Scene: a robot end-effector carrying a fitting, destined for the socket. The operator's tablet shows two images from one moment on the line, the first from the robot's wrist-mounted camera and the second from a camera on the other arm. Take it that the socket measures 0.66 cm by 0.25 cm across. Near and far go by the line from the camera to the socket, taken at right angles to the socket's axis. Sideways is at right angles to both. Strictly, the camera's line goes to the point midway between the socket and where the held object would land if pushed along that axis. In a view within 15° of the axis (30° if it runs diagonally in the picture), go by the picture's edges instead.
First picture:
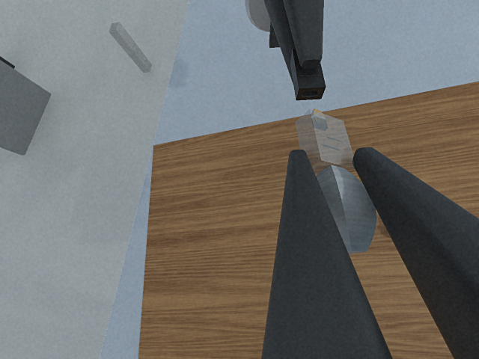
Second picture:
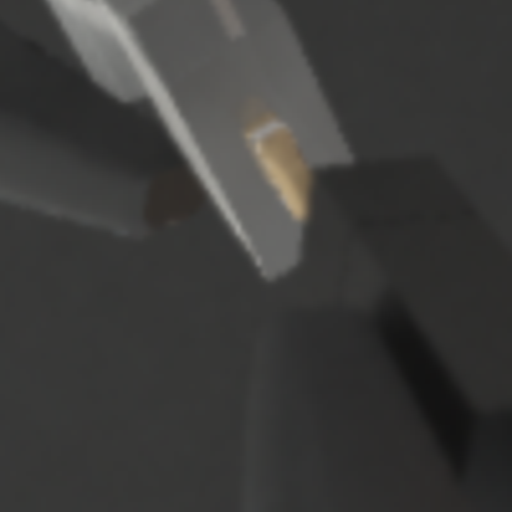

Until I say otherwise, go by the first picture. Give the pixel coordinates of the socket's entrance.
[310, 94]
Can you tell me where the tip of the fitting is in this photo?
[316, 110]
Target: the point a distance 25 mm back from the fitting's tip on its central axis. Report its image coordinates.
[329, 163]
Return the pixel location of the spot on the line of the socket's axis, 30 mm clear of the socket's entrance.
[321, 155]
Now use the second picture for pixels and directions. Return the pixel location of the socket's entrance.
[357, 246]
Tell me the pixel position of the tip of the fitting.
[306, 193]
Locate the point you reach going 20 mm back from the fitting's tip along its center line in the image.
[211, 71]
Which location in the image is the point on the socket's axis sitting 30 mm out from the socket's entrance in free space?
[221, 43]
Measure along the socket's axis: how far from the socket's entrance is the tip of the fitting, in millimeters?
9 mm
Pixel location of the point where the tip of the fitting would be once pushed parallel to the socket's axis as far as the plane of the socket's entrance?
[353, 265]
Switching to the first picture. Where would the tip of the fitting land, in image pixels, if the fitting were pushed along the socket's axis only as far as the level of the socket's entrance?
[313, 93]
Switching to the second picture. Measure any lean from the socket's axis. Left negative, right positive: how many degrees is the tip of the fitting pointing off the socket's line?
3°
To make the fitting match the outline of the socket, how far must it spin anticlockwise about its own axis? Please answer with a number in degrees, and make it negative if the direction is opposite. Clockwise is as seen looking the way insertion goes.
29
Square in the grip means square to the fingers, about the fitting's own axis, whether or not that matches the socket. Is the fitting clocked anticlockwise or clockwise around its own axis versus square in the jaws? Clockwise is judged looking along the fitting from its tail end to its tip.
clockwise
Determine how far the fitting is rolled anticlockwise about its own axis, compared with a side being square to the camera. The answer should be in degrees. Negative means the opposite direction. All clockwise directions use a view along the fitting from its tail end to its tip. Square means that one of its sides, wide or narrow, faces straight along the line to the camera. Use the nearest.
9
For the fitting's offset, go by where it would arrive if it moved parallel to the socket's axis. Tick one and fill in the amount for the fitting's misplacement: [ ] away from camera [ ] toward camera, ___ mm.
Away from camera, 1 mm
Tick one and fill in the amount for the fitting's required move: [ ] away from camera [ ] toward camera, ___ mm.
Toward camera, 1 mm
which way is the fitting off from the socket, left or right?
left
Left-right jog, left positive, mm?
-1 mm
